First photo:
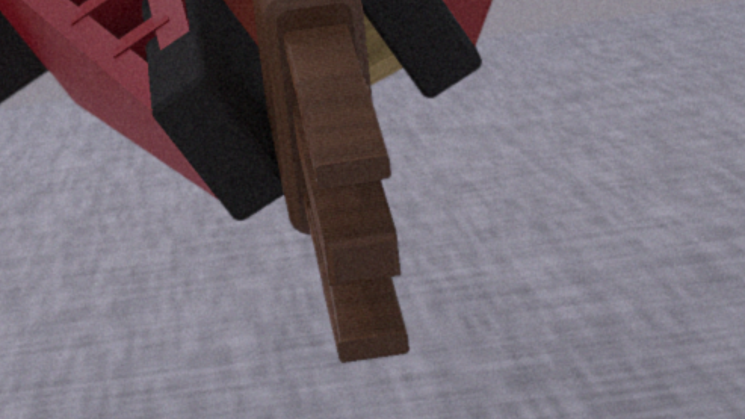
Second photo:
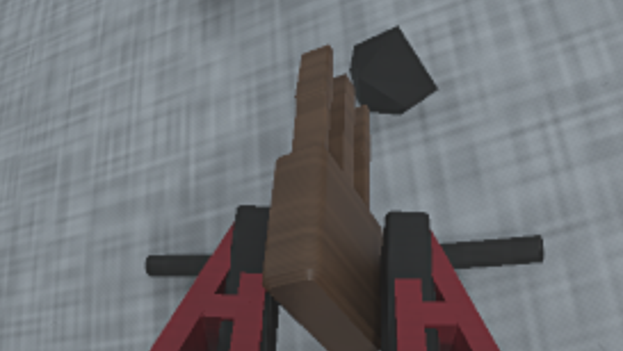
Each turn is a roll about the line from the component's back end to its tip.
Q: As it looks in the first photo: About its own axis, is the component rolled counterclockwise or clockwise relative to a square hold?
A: clockwise
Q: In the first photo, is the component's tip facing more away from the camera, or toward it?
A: toward
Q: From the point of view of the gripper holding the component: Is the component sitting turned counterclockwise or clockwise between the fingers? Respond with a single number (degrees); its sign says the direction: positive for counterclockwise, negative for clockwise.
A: 27
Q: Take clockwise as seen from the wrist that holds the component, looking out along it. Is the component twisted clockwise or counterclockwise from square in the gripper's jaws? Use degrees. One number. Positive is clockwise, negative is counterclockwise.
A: -27
